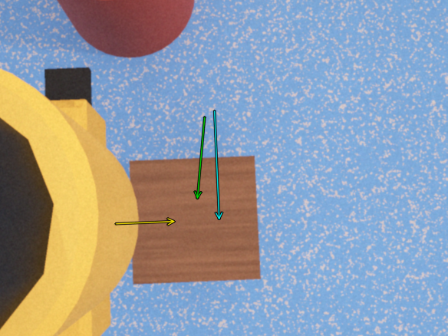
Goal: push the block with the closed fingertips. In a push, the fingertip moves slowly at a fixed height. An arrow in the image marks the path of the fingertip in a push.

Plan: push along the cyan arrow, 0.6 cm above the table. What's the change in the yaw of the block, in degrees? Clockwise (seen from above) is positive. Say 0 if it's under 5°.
26
